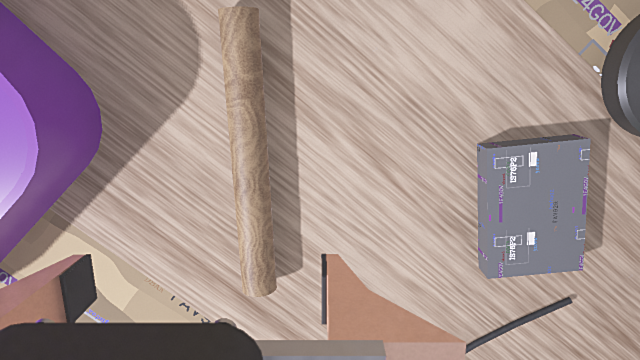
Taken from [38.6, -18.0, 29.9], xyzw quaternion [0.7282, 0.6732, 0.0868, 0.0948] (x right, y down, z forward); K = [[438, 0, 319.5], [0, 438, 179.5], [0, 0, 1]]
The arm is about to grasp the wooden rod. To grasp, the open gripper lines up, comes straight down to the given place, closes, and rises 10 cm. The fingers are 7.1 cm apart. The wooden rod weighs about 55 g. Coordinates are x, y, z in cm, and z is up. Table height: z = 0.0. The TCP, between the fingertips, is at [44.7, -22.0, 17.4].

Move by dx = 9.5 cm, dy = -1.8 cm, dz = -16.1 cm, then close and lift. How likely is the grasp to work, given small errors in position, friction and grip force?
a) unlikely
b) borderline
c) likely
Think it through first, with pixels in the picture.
Open fingertips: [208, 293] and [306, 293]
Their height above the table: 1.4 cm
Way in: clear.
The fingers overlap it by 1.1 cm from their tips.
Width at the pads: 2.3 cm
Once gripped, the pads press on it about 5° from head-on.
Weight: about 55 g
Center of mass: [249, 160], 9.4 cm horizontally from the middle of where it's gripped
The pads can hold that.
Answer: c
